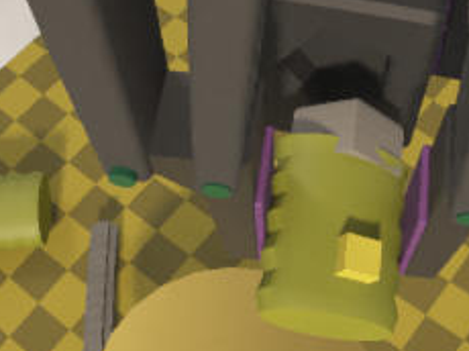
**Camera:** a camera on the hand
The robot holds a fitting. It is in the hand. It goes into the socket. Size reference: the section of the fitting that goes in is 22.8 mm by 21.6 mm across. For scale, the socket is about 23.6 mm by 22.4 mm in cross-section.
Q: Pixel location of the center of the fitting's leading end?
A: (346, 125)
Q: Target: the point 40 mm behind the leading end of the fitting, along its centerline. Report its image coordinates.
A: (328, 312)
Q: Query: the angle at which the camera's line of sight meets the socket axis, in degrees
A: 52°
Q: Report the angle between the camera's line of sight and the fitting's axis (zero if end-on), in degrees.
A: 61°
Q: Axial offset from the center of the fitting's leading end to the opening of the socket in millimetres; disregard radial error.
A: 7.9 mm
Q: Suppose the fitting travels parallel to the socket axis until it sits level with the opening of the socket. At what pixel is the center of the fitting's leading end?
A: (351, 95)
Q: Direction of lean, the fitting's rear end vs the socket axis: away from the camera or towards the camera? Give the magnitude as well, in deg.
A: Away, 6°
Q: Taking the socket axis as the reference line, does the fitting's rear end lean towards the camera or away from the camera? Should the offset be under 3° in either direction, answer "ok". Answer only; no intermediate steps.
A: Away
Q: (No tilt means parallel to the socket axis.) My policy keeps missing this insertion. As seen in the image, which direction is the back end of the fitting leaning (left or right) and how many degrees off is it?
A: Right, 3 degrees
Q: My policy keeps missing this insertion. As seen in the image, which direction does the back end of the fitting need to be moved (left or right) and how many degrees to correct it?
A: Left, 3 degrees
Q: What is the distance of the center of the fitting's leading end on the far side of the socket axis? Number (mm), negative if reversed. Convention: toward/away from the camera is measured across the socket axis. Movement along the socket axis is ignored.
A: +6.5
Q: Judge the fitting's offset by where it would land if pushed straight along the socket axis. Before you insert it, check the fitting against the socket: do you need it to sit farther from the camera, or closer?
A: Closer
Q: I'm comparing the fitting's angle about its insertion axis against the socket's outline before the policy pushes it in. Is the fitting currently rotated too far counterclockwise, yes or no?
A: No.
